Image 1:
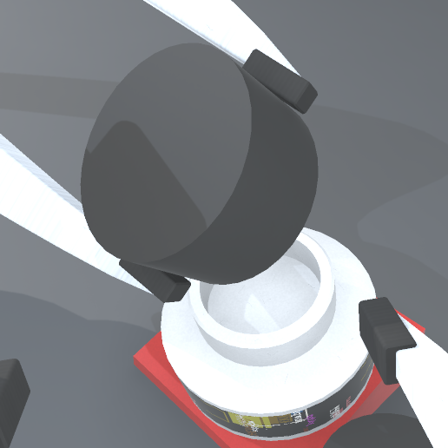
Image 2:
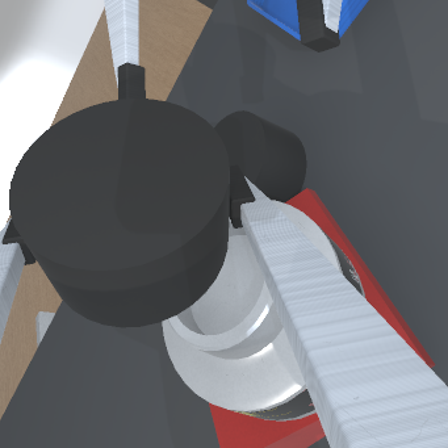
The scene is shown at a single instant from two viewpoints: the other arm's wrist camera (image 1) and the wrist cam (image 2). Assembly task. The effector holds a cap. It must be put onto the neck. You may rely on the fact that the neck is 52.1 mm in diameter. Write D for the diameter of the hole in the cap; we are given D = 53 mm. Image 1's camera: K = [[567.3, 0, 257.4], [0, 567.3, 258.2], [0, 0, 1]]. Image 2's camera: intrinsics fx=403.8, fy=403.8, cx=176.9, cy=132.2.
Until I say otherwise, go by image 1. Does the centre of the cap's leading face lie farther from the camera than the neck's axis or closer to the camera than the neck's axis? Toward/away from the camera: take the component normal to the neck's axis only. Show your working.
Image 1: leading end at (232, 189), neck at (259, 280)
Image 2: leading end at (137, 233), neck at (214, 274)
Let g be the gap along the axis, d the offset away from image 1's camera, and s the offset to the right in image 1
s ≈ -1.0 mm
In image 1 it looks 27.4 mm out along the axis: 0.58 g + 0.82 d = 27.4
In image 2 it looks 26.2 mm out along the axis: 0.63 g - 0.29 d + 0.73 s = 26.2
Solving: g = 43.9 mm, d = 2.4 mm
=> farther
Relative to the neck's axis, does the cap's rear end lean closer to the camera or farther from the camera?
closer
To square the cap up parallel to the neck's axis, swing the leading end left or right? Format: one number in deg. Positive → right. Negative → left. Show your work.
Leading end at (232, 189)
30 mm back along its center line: (160, 152)
If it were straight, that would be at (210, 106)
The difference has a component of 60.0 px left
At about 4.05 px/mm, that's 60.0 / 4.05 = 14.8 mm
Its rear end leans asin(14.8 / 30) = 30° that way, so its leading end points right
=> -30
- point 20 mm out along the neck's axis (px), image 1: (250, 245)
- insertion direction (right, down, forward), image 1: [0.15, 0.59, 0.80]
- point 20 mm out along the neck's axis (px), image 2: (183, 254)
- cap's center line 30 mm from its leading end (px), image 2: (120, 171)
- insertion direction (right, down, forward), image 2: [0.60, 0.54, 0.58]
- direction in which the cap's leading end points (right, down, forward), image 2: [0.08, 0.72, 0.69]
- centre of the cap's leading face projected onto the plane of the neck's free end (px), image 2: (215, 280)
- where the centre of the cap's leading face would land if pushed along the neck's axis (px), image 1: (255, 275)
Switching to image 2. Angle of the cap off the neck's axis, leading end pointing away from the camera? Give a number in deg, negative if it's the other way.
+24
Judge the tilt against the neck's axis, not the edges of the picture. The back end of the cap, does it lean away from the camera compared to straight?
No
